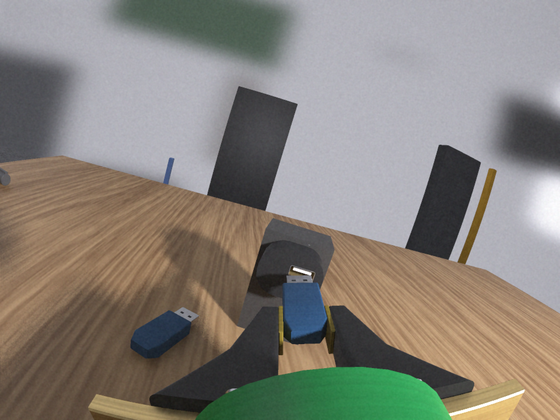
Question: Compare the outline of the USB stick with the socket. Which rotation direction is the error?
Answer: Counterclockwise
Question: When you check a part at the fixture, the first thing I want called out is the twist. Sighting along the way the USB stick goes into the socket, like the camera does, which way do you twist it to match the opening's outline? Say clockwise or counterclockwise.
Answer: clockwise
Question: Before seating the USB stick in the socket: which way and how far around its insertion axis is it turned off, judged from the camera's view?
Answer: counterclockwise 17°
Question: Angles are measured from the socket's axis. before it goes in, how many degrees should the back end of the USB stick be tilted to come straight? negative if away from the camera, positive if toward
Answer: +4°
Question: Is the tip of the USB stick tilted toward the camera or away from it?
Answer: toward
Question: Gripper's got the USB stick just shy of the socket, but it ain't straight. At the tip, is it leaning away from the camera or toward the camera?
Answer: Toward
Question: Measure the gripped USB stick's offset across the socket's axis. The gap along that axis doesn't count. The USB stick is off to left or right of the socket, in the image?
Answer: Left
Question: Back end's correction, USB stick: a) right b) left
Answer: b
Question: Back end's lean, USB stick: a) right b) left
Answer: a
